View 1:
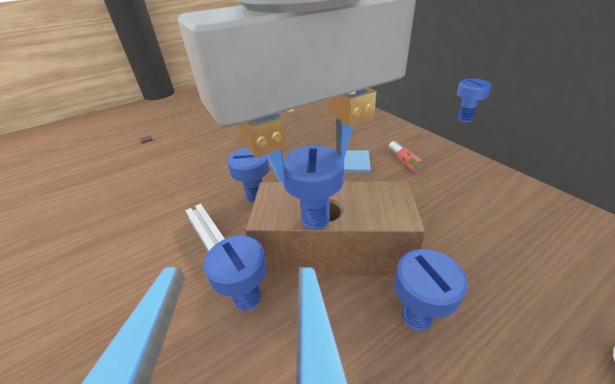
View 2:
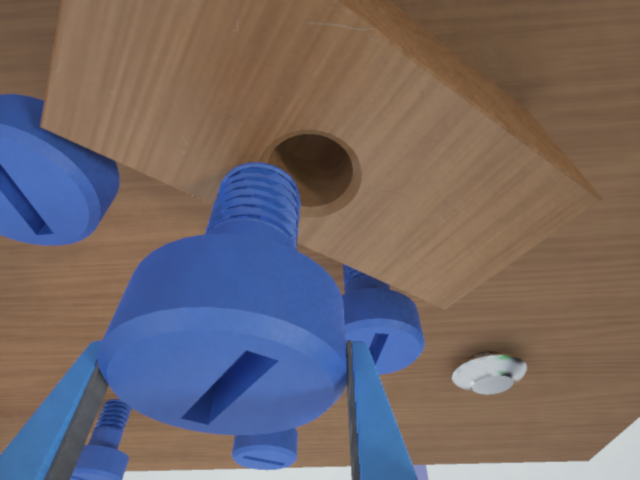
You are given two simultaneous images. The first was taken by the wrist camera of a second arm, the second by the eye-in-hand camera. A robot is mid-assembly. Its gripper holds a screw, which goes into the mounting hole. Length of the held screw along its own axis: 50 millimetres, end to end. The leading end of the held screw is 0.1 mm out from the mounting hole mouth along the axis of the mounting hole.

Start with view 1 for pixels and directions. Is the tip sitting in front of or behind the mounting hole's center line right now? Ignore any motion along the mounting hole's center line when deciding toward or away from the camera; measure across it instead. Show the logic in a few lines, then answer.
View 1: tip at (315, 219), mounting hole at (326, 209)
View 2: tip at (260, 194), mounting hole at (309, 177)
Let g be the gap along the axis, d the offset away from view 1's camera, and s the offset to the right in view 1
s ≈ -8.2 mm
In view 1 it looks -7.0 mm out along the axis: 0.73 g + 0.68 d + 0.02 s = -7.0
In view 2 it looks 4.6 mm out along the axis: 0.57 g - 0.74 d + 0.37 s = 4.6
Solving: g = 0.1 mm, d = -10.2 mm
Answer: In front
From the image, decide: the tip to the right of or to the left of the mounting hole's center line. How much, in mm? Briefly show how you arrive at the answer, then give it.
Tip at (315, 219), mounting hole at (326, 209)
Gap along the axis ≈ 0.1 mm
Pushed straight in, it lands at (315, 220)
Its miss has a component of 11.4 px to the left
Scale that way ≈ 1.39 px/mm
Offset = 11.4 / 1.39 = 8.2 mm
Answer: Left, 8.2 mm
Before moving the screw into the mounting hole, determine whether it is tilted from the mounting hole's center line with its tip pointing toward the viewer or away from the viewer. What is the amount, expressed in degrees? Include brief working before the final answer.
Tip at (315, 219)
50 mm back along its center line: (312, 160)
If it were straight, that would be at (312, 160)
The difference has a component of 0.0 px toward the viewer
At about 0.92 px/mm, that's 0.0 / 0.92 = 0.0 mm
Its rear end leans asin(0.0 / 50) = 0° that way
Answer: 0°
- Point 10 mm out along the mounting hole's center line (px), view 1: (326, 199)
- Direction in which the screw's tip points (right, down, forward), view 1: [0.06, 0.77, 0.63]
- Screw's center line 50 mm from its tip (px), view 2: (224, 390)
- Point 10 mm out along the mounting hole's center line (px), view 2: (308, 203)
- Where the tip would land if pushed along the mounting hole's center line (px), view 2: (260, 194)
